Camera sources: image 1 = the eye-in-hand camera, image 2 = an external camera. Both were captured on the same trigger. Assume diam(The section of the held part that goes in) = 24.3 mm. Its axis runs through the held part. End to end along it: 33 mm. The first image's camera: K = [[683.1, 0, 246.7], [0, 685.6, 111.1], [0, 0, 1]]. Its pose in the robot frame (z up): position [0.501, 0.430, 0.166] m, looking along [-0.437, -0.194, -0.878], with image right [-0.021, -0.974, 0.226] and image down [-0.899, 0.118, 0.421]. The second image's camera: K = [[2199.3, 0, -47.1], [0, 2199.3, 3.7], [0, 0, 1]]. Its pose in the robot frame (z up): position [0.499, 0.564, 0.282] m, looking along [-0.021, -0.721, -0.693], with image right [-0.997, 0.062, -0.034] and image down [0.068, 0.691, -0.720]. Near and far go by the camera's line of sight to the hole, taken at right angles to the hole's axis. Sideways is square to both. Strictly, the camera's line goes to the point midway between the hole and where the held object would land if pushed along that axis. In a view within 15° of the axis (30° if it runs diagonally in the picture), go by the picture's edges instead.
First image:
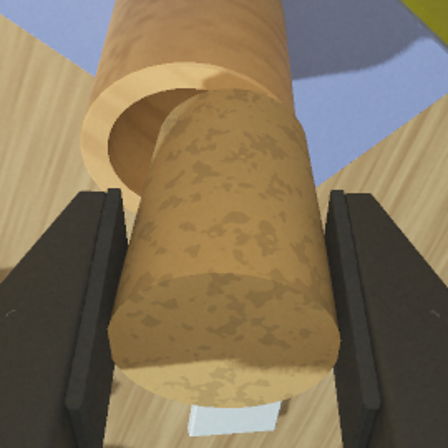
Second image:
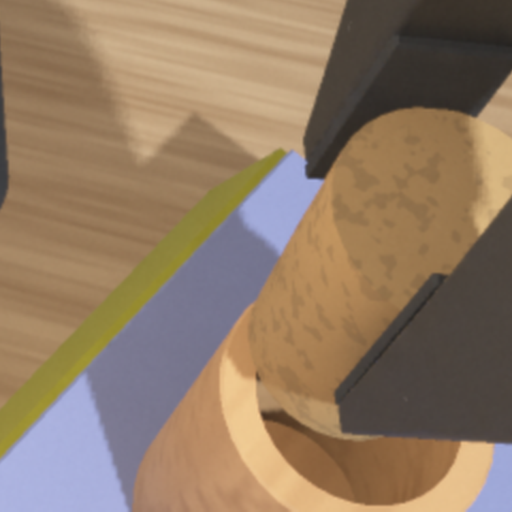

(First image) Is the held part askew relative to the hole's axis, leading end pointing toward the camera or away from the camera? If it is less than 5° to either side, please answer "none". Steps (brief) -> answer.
Leading end at (232, 148)
30 mm back along its center line: (224, 324)
If it were straight, that would be at (232, 326)
The difference has a component of 1.4 px toward the camera
At about 5.16 px/mm, that's 1.4 / 5.16 = 0.3 mm
Its back end leans asin(0.3 / 30) = 1° that way, so its leading end points away from the camera
=> none

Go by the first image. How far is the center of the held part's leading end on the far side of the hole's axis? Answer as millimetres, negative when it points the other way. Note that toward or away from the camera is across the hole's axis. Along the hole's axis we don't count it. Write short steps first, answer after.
The first image: leading end at (232, 148), hole at (190, 153)
The second image: leading end at (341, 348), hole at (359, 402)
Let g be the gap along the axis, d the offset away from the first image's camera, and s the offset to the right in the first image
s ≈ 6.3 mm
In the first image it looks -1.1 mm out along the axis: 0.68 g + 0.74 d - 0.03 s = -1.1
In the second image it looks -5.4 mm across the axis (right is positive): 0.76 d - 0.66 s = -5.4
Solving: g = 0.4 mm, d = -1.6 mm
=> -1.6
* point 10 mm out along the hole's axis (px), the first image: (186, 202)
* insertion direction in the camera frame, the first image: [-0.02, -0.63, 0.78]
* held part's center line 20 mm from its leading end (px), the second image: (405, 272)
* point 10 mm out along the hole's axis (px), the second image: (391, 364)
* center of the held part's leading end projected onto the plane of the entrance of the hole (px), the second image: (340, 350)
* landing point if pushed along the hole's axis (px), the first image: (232, 146)
